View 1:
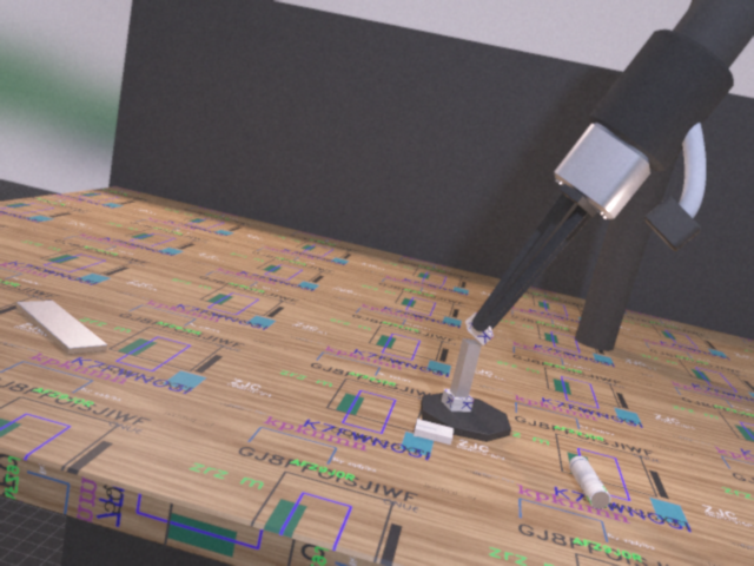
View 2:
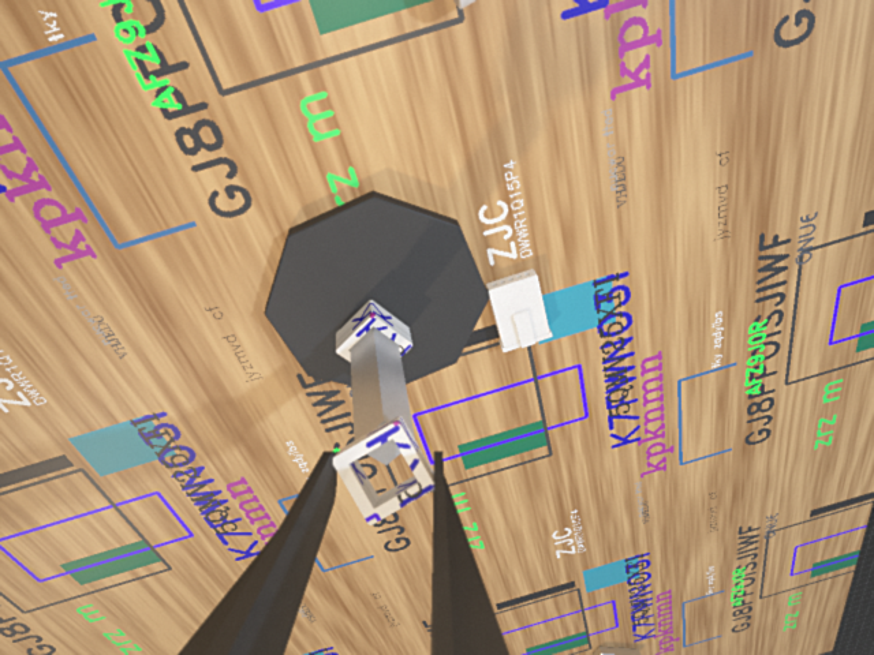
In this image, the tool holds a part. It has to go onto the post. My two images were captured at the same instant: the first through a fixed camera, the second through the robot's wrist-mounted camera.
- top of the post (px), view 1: (472, 341)
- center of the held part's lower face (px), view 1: (474, 333)
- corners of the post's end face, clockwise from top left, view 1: (462, 338), (475, 339), (481, 344), (469, 343)
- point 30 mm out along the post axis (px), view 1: (481, 306)
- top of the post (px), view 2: (385, 443)
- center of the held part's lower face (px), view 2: (387, 463)
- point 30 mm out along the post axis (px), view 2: (395, 535)
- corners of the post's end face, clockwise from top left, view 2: (354, 447), (383, 421), (415, 440), (386, 465)
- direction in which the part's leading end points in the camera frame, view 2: [0.00, 0.00, 1.00]
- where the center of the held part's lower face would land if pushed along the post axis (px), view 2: (385, 443)
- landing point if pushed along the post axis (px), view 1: (472, 341)

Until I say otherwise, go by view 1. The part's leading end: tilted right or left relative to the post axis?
left

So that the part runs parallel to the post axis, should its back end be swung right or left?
left

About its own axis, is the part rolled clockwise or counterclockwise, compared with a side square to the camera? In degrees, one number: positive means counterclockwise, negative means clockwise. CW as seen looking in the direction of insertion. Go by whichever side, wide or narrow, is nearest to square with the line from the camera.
23

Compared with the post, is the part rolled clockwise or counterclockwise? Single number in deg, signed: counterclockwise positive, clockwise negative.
-17

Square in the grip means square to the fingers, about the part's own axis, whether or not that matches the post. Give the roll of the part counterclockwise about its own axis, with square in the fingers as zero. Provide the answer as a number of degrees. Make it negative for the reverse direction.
30

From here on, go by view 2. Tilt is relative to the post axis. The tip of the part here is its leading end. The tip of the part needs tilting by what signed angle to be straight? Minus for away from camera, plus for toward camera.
+33°

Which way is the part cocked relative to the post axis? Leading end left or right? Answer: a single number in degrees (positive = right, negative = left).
6
